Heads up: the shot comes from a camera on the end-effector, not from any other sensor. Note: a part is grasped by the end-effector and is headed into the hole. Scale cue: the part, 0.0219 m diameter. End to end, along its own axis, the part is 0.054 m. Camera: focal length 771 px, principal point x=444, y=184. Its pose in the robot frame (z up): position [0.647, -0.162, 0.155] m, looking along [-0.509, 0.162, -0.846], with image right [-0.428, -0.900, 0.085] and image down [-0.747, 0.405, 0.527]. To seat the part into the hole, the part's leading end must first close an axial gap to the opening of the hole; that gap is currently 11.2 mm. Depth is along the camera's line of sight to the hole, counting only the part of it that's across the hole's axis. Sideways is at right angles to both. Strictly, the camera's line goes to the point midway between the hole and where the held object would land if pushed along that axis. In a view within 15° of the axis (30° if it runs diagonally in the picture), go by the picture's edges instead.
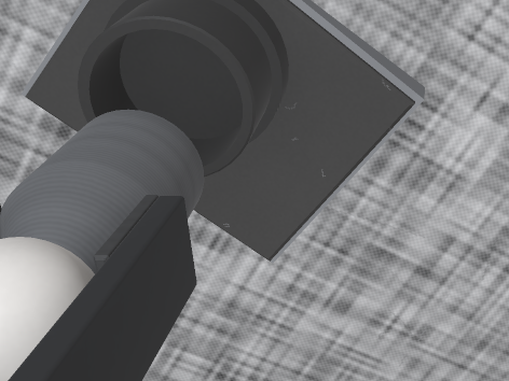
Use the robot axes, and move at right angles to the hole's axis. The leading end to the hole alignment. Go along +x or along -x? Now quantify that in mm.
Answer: +x, 5.9 mm
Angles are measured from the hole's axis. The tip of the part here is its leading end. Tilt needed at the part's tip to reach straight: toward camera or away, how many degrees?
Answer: Toward, 3°
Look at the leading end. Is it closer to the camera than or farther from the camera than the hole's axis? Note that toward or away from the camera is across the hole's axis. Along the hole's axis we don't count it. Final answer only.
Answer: Farther
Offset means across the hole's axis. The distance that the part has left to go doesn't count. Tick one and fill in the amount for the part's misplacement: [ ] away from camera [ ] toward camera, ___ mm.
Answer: Away from camera, 7.2 mm
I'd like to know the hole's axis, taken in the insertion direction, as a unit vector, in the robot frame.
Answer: [-0.10, -0.04, -0.99]
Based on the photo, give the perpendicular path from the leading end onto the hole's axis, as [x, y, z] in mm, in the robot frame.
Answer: [5.9, -5.4, -0.4]
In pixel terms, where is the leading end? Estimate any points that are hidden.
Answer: x=139, y=169
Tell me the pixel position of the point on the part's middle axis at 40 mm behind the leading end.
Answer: x=31, y=301
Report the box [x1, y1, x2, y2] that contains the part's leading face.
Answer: [75, 111, 201, 224]
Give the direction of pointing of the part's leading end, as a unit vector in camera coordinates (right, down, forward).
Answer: [-0.03, -0.42, 0.91]
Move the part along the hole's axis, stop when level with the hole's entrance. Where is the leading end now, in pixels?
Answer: x=160, y=142
